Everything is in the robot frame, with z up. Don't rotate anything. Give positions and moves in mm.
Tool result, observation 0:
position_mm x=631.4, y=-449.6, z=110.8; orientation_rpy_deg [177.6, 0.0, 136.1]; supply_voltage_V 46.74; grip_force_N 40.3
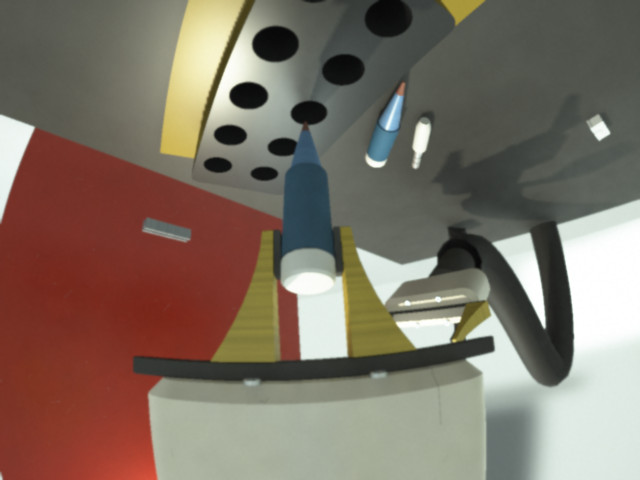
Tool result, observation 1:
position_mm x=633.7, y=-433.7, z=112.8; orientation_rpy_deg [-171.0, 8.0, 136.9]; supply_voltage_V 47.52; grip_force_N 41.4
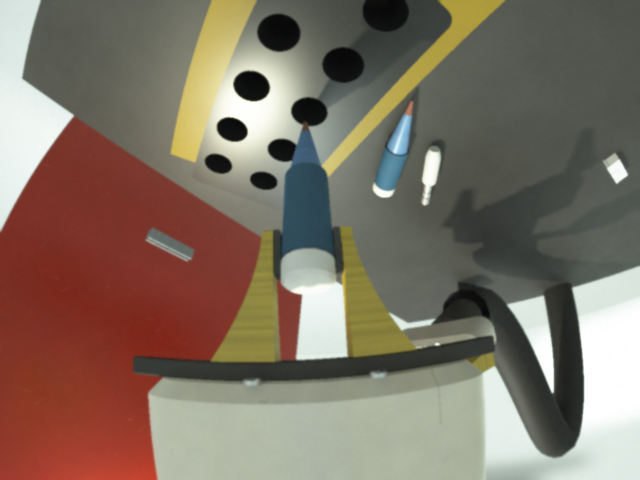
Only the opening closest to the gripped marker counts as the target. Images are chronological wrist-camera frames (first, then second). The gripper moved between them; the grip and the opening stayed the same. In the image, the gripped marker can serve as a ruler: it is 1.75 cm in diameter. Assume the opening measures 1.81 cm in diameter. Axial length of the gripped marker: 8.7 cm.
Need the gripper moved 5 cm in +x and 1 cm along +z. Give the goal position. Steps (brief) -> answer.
Now at x=633.7, y=-433.7, z=112.8
Move by x=50.0, y=0.0, z=10.0
x: 633.7 + 50.0 = 683.7
y: -433.7 + 0.0 = -433.7
z: 112.8 + 10.0 = 122.8
Answer: x=683.7, y=-433.7, z=122.8
